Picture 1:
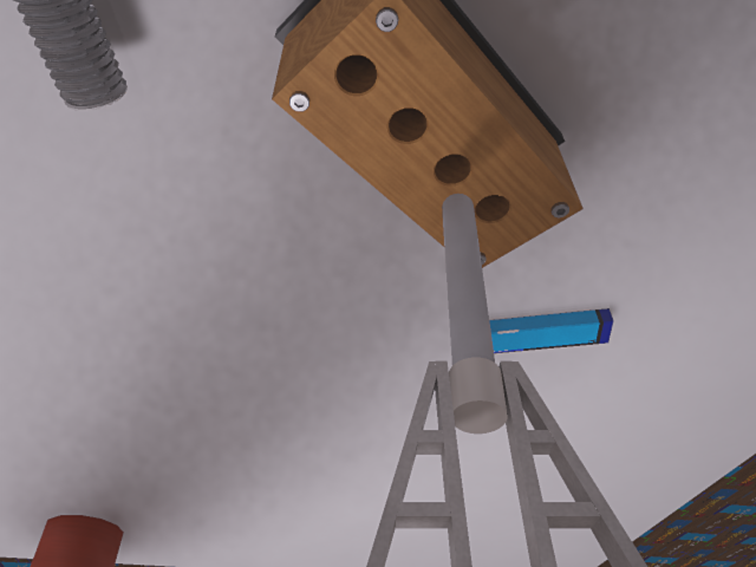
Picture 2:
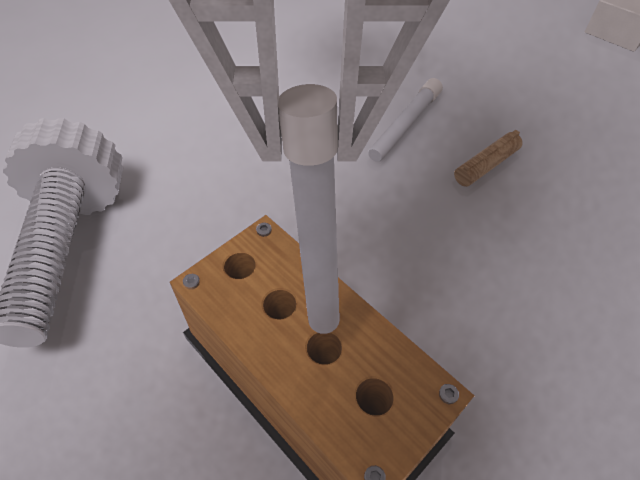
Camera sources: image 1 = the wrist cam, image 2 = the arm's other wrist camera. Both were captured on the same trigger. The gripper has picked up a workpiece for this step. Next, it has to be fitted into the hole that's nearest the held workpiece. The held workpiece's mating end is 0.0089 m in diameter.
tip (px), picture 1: [457, 205]
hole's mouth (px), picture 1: [453, 170]
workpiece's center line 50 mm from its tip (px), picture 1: [470, 332]
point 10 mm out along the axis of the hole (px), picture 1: [456, 190]
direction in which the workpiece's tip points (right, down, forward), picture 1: [0.06, -0.65, 0.76]
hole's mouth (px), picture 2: [324, 347]
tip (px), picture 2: [324, 321]
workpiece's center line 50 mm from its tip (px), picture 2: [314, 193]
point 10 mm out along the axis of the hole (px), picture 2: [325, 332]
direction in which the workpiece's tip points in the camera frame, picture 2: [0.06, 0.67, 0.74]
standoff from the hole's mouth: 17 mm
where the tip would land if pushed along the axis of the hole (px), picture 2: [322, 346]
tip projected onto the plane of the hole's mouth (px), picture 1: [451, 169]

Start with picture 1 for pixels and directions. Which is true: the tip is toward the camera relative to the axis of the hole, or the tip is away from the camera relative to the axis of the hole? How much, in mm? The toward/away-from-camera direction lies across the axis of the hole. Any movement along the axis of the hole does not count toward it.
0 mm

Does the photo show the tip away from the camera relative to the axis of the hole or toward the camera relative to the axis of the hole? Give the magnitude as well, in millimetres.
0 mm

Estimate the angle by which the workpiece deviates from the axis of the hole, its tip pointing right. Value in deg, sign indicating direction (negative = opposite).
+2

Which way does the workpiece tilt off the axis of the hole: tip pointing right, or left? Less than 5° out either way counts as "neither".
neither

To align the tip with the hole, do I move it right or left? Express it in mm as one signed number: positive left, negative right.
0

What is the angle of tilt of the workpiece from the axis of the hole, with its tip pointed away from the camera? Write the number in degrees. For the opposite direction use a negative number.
+6

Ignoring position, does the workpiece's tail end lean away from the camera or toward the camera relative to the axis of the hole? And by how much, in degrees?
toward, 6°

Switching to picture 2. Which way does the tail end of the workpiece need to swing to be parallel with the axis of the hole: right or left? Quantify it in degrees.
right, 4°

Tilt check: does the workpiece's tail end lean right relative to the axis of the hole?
no
